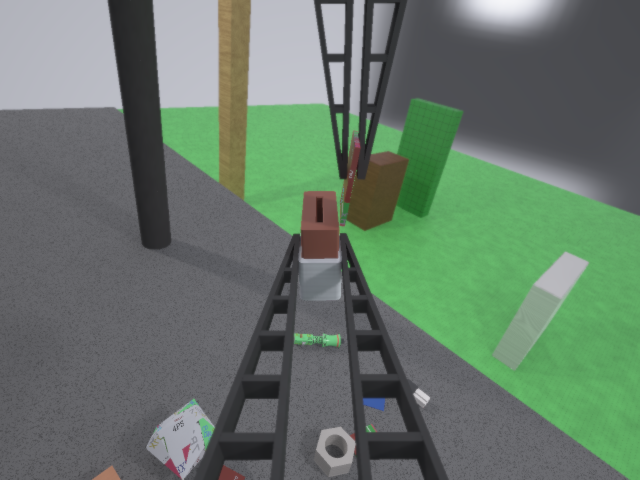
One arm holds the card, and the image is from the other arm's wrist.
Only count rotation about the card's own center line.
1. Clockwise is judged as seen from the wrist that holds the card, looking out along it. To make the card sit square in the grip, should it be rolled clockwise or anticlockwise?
Anticlockwise
